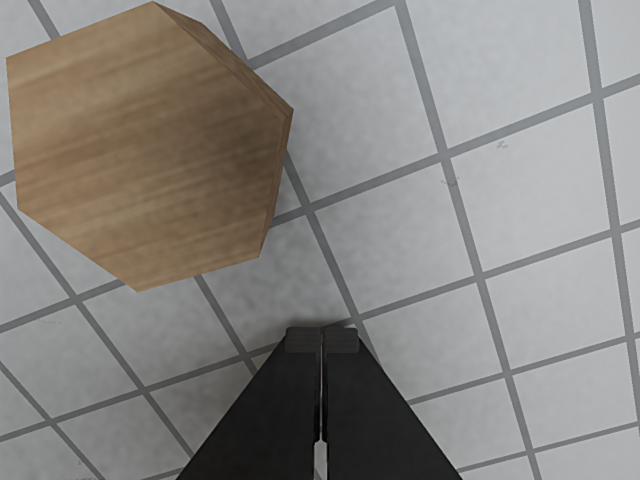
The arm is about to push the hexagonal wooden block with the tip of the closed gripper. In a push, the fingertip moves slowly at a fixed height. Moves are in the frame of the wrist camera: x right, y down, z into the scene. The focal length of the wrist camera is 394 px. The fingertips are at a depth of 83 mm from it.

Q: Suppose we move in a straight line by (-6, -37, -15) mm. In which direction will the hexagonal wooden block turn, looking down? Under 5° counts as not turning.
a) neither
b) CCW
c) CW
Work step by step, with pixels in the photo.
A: The push goes from (321, 344) to (286, 149).
In the photo, it goes mostly up.
The center of mass is at (170, 153). Projected to the push's height, it's at (180, 148).
The push's line passes right of the center of mass.
Pushing up, right of the center of mass, turns it counterclockwise.
Answer: b
